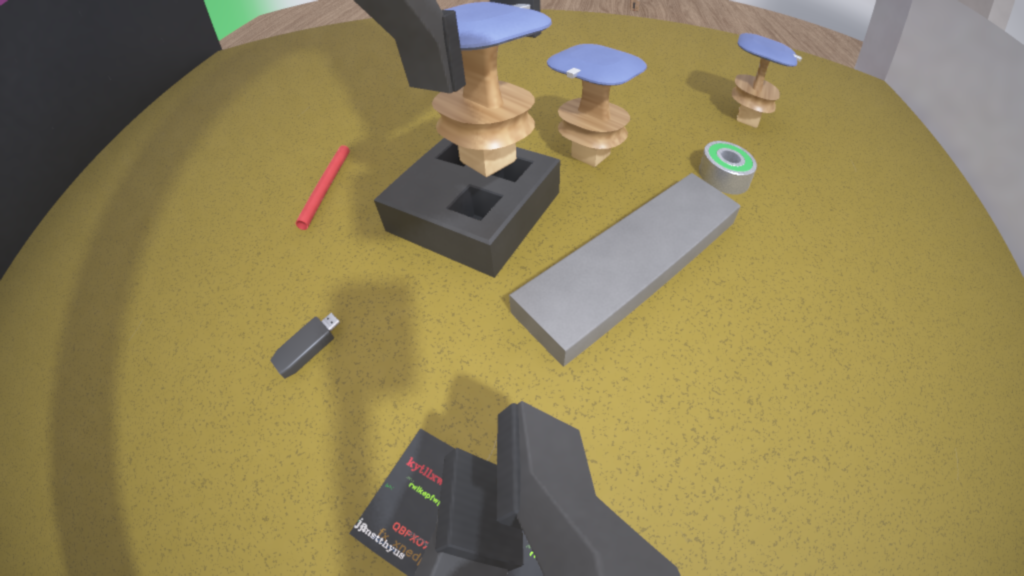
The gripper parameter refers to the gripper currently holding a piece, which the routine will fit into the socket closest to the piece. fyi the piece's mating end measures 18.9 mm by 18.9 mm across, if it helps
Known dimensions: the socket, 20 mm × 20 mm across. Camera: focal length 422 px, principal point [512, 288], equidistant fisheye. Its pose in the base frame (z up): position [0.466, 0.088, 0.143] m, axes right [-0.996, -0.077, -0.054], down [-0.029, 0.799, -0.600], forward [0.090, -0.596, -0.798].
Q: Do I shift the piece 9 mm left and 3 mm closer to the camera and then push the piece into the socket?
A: Not yet. Twist the piece 16° counterclockwise, as seen from its back end. Then make that move, and push it straight in.
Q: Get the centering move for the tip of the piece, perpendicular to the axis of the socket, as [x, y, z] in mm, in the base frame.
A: [8.2, 5.0, 0.0]
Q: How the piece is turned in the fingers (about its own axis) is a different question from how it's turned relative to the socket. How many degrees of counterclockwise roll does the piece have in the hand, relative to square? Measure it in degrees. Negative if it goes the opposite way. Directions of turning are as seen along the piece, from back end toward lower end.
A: -16
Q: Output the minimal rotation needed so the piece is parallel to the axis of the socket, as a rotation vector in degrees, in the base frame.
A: [-1, 1, 0]
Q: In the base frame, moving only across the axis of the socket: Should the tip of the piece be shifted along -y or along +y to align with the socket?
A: +y
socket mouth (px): [474, 201]
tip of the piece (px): [488, 162]
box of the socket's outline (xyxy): [447, 185, 502, 219]
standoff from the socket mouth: 21 mm
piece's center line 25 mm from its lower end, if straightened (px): [483, 117]
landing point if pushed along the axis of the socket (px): [492, 195]
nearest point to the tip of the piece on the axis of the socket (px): [469, 168]
